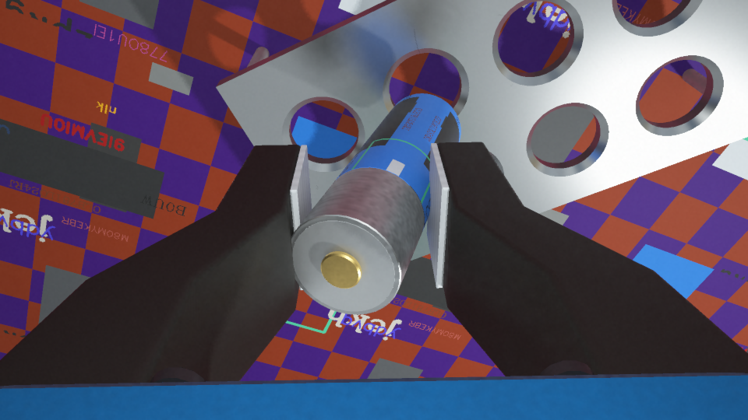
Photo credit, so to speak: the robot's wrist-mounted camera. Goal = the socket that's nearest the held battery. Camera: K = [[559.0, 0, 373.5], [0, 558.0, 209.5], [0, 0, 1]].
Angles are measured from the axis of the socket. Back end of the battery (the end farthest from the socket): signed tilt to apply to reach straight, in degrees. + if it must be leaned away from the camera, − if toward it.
8°
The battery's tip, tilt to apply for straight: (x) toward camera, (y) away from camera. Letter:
x
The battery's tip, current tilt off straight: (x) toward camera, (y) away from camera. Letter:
y
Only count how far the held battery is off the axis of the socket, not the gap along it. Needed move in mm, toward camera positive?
4 mm
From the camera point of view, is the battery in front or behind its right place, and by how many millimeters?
Behind, 4 mm
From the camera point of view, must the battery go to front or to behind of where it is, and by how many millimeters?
To front, 4 mm
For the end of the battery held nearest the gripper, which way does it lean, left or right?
left
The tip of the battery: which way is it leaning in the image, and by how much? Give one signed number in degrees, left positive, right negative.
-15°
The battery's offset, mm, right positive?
-3 mm
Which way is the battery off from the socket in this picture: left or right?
left
